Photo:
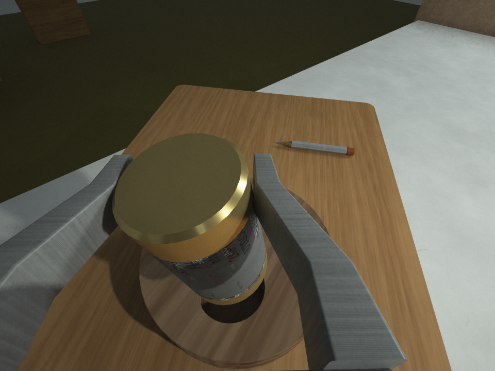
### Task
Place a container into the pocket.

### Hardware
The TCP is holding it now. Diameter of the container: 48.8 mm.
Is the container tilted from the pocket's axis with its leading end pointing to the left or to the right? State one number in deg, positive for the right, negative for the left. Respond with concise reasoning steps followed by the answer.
Leading end at (227, 262)
50 mm back along its center line: (204, 223)
If it were straight, that would be at (222, 215)
The difference has a component of 18.1 px to the left
At about 2.2 px/mm, that's 18.1 / 2.2 = 8.2 mm
Its tail end leans asin(8.2 / 50) = 9° that way, so its leading end points to the right
So: 9
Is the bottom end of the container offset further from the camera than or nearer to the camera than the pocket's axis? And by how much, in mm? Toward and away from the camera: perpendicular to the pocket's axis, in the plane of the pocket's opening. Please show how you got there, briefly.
Leading end at (227, 262), pocket at (231, 285)
Gap along the axis ≈ 45.4 mm
Pushed straight in, it lands at (231, 288)
Its miss has a component of 3.4 px nearer to the camera
Scale that way ≈ 1.34 px/mm
Offset = 3.4 / 1.34 = 2.5 mm
So: nearer, 2.5 mm
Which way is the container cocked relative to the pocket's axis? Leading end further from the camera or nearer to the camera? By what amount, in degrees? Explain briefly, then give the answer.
Leading end at (227, 262)
50 mm back along its center line: (204, 223)
If it were straight, that would be at (222, 215)
The difference has a component of 4.1 px nearer to the camera
At about 1.8 px/mm, that's 4.1 / 1.8 = 2.3 mm
Its tail end leans asin(2.3 / 50) = 3° that way, so its leading end points further from the camera
So: further, 3 deg
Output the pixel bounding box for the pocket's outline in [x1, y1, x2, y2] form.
[196, 254, 264, 323]
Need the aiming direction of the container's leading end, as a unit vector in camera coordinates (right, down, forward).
[0.15, 0.61, 0.78]
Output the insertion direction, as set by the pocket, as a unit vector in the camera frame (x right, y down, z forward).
[-0.01, 0.67, 0.74]
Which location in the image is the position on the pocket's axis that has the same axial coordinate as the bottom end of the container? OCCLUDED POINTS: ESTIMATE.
(227, 258)
